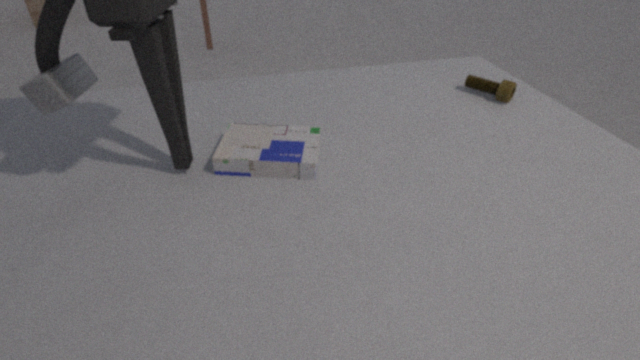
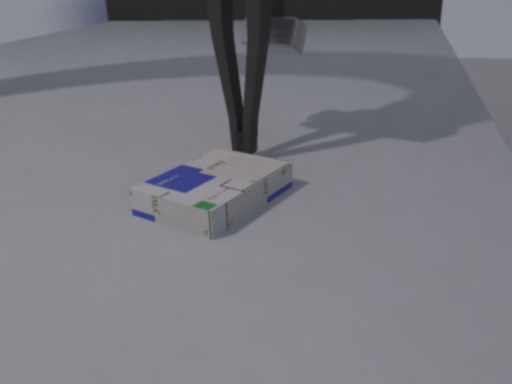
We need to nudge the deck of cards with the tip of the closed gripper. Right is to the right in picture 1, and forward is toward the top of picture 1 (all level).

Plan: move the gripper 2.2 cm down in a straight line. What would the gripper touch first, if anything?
The table
